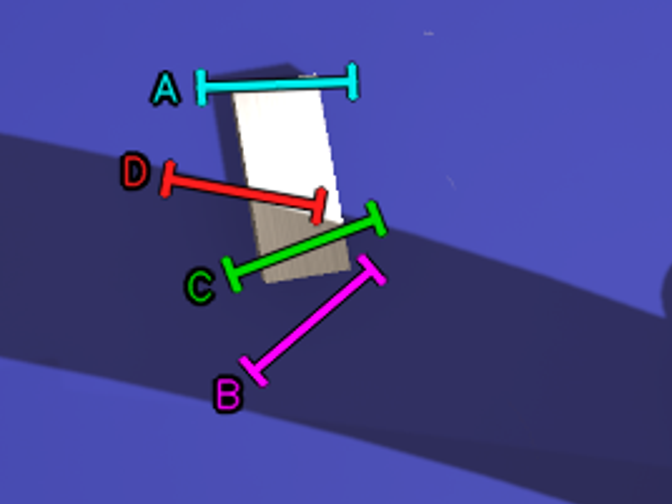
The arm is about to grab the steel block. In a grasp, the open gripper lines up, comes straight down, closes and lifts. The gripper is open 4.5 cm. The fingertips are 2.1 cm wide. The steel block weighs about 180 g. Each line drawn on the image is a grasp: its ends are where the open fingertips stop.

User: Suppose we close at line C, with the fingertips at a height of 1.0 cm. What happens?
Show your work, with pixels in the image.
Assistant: Open fingertips: (231, 274) and (376, 218)
Way in: clear.
The fingers overlap it by 0.7 cm from their tips.
Width at the pads: 2.7 cm
Once gripped, the pads press on it head-on.
Weight: about 180 g
Center of mass: (288, 176), 2.1 cm horizontally from the middle of where it's gripped
The pads can hold that.
Answer: It's held firmly, and lifts cleanly.
